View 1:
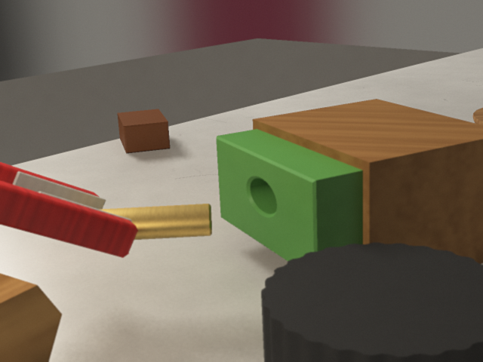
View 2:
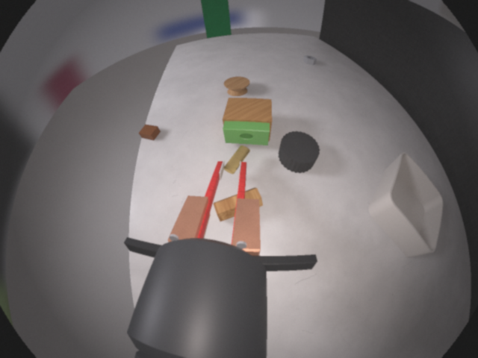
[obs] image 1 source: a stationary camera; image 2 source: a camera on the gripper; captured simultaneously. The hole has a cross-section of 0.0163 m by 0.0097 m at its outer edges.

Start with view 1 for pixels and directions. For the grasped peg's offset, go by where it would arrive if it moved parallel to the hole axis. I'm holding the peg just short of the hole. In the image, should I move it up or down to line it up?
up
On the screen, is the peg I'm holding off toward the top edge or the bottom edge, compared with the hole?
bottom
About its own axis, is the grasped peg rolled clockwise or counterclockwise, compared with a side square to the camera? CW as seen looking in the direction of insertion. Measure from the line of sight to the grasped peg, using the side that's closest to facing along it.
clockwise
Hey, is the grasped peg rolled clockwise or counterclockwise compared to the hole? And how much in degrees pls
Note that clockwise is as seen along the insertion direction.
clockwise, 2°
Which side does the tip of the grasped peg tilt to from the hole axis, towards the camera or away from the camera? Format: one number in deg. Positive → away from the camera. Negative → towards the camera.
-23
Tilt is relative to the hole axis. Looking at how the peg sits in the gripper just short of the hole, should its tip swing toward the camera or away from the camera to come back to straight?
Its tip should swing 23° away from the camera.
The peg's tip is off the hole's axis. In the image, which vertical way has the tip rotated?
Down
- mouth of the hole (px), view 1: [261, 196]
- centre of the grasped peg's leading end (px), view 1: [211, 219]
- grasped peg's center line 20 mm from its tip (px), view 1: [138, 223]
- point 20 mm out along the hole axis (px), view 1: [196, 210]
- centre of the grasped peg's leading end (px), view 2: [245, 148]
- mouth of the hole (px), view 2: [246, 136]
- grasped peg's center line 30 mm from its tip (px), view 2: [231, 166]
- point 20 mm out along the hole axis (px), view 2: [244, 149]
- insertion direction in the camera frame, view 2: [0.12, -0.88, 0.46]
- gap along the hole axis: 15.8 mm
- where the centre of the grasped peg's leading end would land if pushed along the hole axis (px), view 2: [246, 138]
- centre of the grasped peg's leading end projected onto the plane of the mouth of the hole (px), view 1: [261, 208]
